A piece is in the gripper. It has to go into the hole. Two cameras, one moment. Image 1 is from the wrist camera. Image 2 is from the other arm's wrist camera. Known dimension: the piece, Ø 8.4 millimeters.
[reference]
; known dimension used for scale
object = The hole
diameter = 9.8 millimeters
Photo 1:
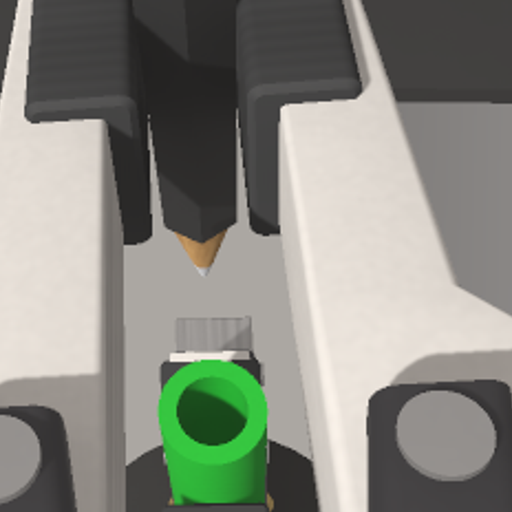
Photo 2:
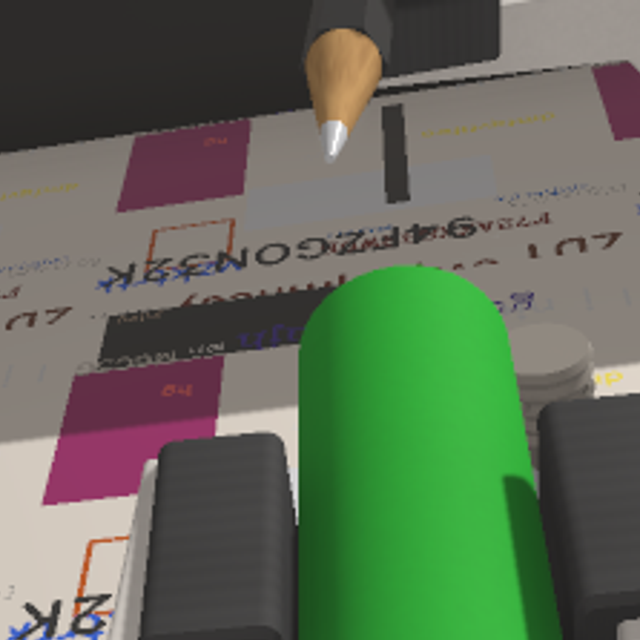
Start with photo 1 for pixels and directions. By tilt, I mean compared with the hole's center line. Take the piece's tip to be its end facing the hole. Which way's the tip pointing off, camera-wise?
Away from the camera.

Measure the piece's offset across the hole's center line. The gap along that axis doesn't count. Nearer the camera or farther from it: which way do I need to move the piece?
Nearer the camera.

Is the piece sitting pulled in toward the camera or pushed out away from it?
Pushed out away from the camera, 4.7 mm.

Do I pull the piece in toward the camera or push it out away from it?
Pull it in toward the camera, 4.7 mm.
